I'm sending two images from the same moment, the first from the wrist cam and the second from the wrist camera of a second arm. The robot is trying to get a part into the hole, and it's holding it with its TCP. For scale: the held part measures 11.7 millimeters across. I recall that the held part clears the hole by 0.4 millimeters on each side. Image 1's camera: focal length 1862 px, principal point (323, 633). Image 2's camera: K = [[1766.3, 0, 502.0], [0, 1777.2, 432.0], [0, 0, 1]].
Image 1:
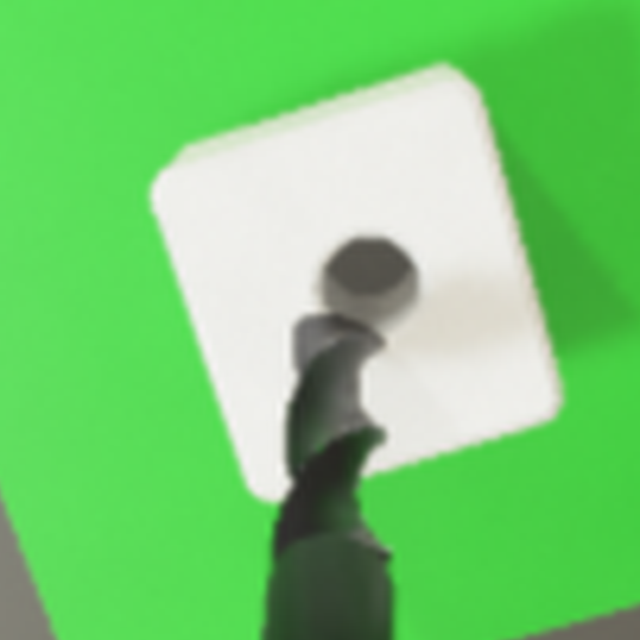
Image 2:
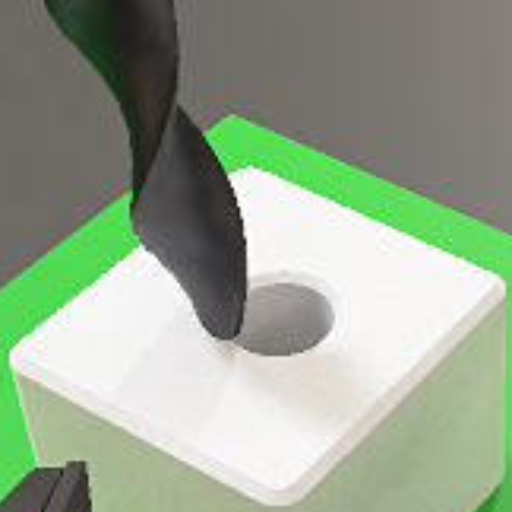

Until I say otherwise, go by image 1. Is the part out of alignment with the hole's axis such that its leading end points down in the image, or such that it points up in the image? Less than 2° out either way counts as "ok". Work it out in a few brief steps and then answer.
Leading end at (338, 335)
50 mm back along its center line: (332, 506)
If it were straight, that would be at (336, 432)
The difference has a component of 75.5 px down in the image
At about 9.84 px/mm, that's 75.5 / 9.84 = 7.7 mm
Its rear end leans asin(7.7 / 50) = 9° that way, so its leading end points up in the image
Answer: up

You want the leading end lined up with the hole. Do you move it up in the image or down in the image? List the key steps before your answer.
Leading end at (338, 335), hole at (371, 287)
Gap along the axis ≈ 1.5 mm
Pushed straight in, it lands at (338, 333)
Its miss has a component of 46.4 px down in the image
Scale that way ≈ 8.1 px/mm
Offset = 46.4 / 8.1 = 5.7 mm
Answer: up
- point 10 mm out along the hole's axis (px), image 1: (372, 301)
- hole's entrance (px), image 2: (279, 312)
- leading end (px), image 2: (217, 305)
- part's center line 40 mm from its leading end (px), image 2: (116, 19)
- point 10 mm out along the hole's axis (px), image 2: (272, 244)
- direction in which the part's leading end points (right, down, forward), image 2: [0.12, 0.62, 0.77]
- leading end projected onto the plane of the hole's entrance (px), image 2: (218, 315)
